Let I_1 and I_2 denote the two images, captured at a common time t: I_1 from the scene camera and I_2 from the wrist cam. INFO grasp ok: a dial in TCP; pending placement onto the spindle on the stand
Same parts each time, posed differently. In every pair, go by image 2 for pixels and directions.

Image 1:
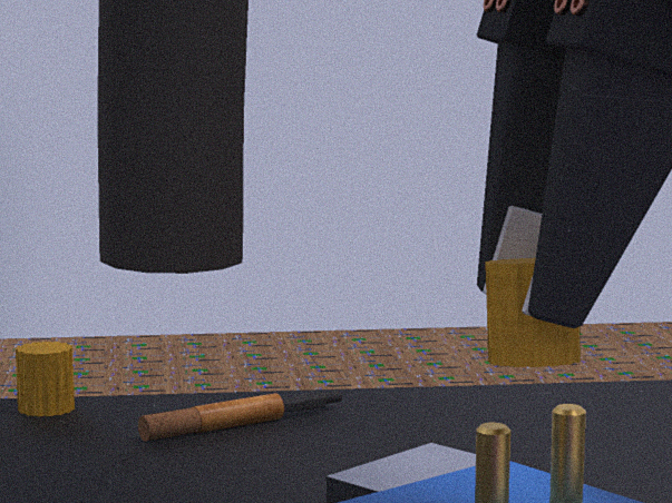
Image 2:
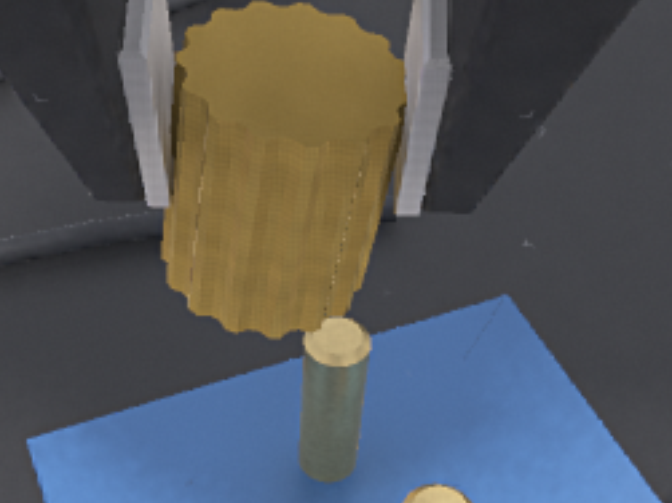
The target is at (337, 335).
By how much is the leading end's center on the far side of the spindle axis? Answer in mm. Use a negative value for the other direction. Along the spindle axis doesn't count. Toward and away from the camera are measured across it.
-6
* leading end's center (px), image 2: (262, 262)

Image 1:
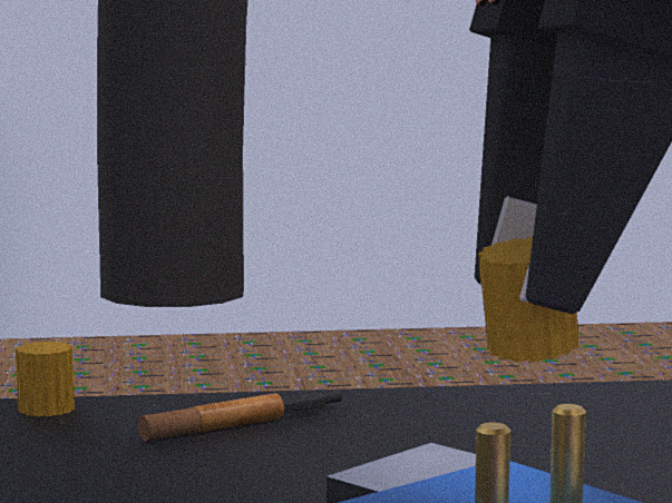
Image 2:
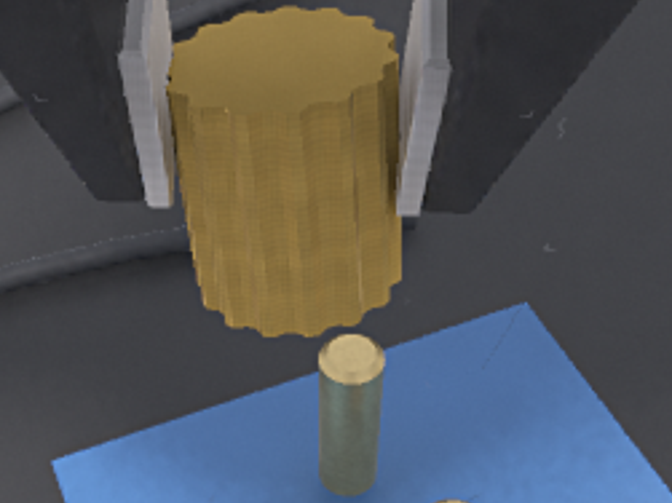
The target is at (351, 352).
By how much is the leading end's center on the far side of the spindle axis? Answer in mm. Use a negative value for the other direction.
-7
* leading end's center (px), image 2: (299, 273)
